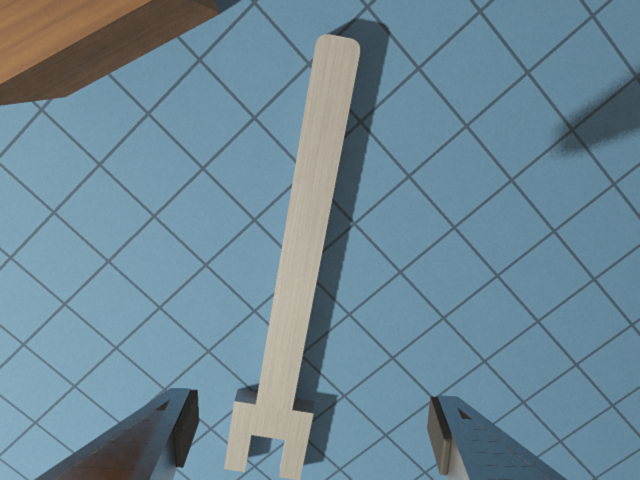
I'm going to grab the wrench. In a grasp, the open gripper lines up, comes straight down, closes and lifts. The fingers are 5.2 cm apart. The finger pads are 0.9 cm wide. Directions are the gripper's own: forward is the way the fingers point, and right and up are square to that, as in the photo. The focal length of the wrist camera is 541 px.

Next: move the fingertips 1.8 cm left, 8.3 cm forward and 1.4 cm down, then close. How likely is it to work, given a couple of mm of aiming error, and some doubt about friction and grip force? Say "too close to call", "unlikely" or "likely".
likely

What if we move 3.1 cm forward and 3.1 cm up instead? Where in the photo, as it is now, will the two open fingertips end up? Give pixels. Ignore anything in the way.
[220, 234] and [416, 239]

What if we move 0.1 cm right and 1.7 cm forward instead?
[218, 365] and [420, 371]

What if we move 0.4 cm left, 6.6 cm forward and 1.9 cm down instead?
[231, 338] and [378, 342]

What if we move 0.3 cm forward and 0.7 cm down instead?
[203, 422] and [422, 428]

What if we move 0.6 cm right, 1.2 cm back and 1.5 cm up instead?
[212, 374] and [475, 382]

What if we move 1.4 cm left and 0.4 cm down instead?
[136, 419] and [363, 426]
